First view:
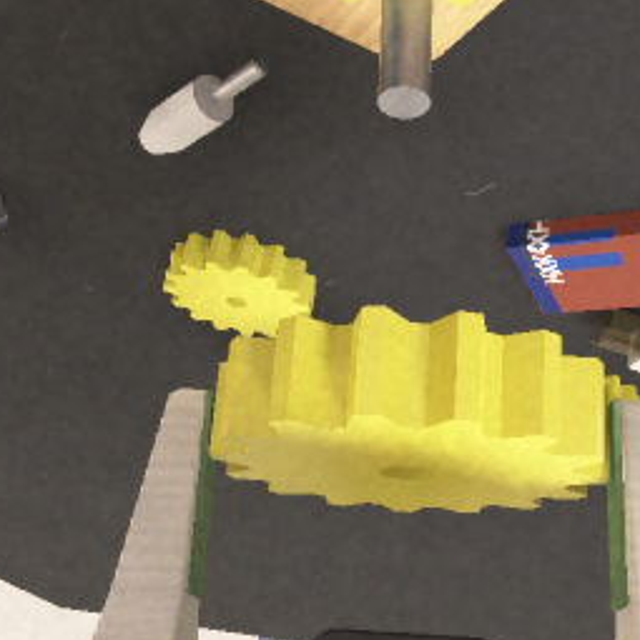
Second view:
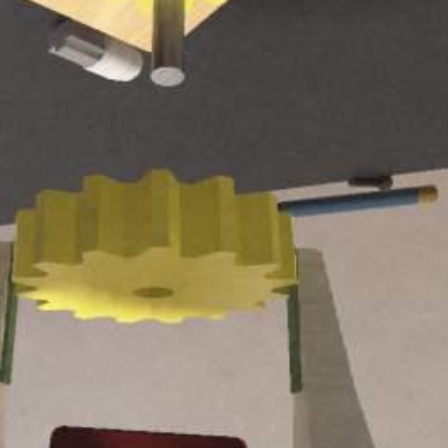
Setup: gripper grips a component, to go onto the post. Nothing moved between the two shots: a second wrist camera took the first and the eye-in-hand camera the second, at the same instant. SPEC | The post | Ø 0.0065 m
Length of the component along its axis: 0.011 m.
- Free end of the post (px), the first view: (404, 102)
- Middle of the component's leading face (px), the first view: (413, 383)
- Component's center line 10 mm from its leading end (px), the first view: (408, 465)
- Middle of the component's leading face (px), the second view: (153, 229)
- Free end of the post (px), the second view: (167, 76)
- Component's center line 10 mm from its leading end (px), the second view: (153, 287)
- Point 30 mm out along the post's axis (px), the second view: (164, 221)
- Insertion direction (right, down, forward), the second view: [0.03, -0.95, 0.31]
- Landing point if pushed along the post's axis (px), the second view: (157, 55)
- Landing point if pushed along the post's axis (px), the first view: (419, 135)

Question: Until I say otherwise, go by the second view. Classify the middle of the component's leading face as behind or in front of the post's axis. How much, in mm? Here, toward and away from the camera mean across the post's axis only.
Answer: In front, 6.8 mm

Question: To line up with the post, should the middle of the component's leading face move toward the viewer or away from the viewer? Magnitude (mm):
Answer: Away, 6.8 mm

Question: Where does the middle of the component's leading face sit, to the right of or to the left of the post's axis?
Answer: Left

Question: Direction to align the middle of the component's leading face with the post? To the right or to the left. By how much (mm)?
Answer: Right, 1.9 mm

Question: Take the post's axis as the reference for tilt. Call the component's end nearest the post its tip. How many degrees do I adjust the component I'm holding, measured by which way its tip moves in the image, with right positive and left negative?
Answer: 2°

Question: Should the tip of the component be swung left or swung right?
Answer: It should be swung right.
